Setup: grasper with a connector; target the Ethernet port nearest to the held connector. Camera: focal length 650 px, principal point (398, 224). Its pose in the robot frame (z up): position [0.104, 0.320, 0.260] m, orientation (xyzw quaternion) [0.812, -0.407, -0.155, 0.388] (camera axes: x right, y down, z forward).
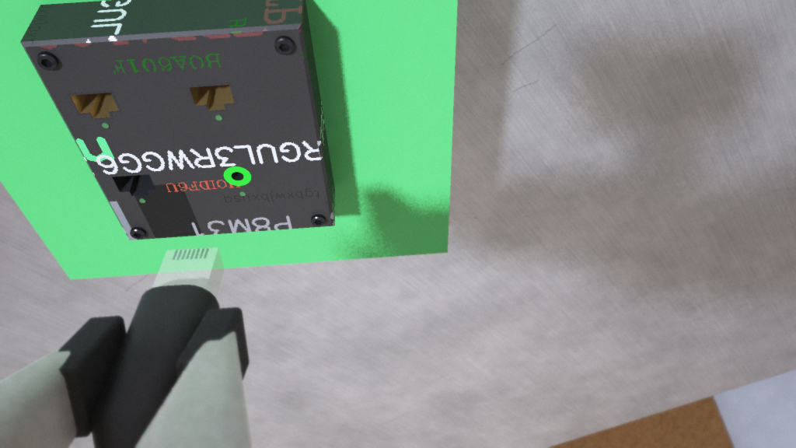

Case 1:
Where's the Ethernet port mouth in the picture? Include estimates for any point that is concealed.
(212, 95)

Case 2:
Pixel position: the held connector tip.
(196, 258)

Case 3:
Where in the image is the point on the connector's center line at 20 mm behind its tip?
(175, 322)

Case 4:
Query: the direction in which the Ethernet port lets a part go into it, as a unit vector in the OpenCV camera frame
[-0.06, -0.76, 0.65]

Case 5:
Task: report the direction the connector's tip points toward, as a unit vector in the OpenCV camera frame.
[-0.03, -0.60, 0.80]

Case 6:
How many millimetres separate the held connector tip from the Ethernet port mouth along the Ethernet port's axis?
65.4 mm

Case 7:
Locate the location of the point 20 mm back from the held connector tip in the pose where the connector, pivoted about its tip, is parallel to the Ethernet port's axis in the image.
(183, 334)

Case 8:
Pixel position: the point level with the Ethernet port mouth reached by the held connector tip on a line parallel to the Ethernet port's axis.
(227, 83)

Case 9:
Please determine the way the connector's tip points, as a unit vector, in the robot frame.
[-0.15, -0.15, -0.98]

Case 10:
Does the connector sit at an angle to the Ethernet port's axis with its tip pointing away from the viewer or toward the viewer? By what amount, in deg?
Away, 11 degrees

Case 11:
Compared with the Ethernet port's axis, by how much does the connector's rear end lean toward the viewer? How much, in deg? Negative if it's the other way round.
11

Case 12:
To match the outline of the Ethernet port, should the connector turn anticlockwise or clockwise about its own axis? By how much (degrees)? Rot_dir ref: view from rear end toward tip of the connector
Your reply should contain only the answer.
0 degrees

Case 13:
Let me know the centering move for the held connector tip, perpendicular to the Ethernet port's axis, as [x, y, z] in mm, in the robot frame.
[-6.6, 1.5, 0.0]

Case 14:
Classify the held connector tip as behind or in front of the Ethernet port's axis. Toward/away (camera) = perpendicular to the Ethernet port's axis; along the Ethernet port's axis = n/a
In front

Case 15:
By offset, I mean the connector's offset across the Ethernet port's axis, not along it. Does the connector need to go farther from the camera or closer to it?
Farther from the camera, by 5.7 mm.

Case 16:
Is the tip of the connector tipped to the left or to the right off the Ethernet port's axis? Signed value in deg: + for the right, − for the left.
6

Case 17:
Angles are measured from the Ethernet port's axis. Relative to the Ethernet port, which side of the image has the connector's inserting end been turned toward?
Right

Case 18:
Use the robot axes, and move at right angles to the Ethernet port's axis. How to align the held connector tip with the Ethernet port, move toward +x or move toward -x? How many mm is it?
-x, 6.6 mm
